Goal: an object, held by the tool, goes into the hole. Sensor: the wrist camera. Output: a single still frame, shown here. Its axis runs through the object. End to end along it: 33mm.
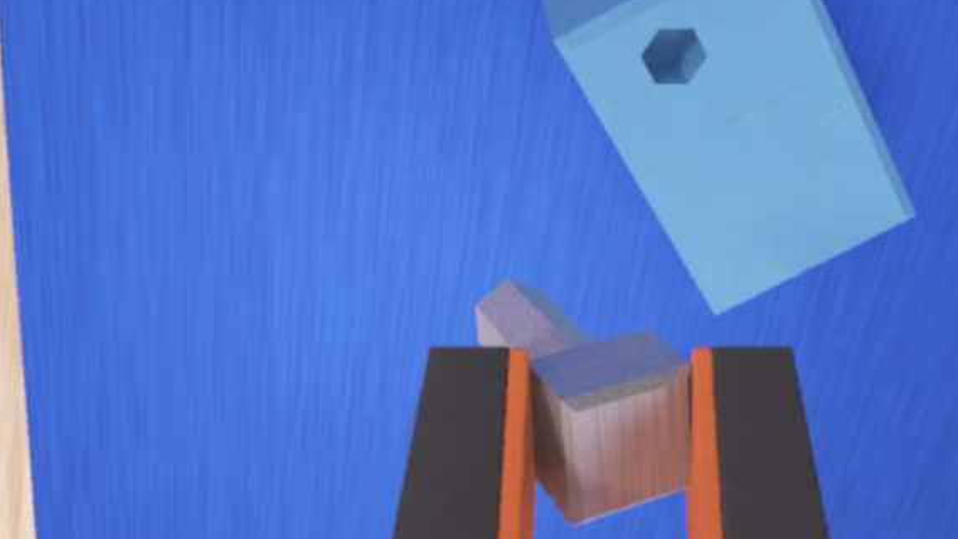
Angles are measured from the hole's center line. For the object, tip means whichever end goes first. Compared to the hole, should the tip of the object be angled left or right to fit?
Right.
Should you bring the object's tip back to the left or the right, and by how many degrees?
The right, 19°
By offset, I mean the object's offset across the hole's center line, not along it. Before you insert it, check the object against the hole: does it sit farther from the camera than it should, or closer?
Farther
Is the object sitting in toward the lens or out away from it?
out
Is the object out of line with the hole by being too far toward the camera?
No
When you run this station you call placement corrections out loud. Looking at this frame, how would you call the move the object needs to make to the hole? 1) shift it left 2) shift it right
2
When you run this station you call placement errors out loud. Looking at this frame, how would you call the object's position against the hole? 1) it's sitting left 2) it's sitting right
1
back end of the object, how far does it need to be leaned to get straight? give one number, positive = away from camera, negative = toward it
+7°
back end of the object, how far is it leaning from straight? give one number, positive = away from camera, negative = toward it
-7°
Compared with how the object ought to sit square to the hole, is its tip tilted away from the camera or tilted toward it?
Away from the camera
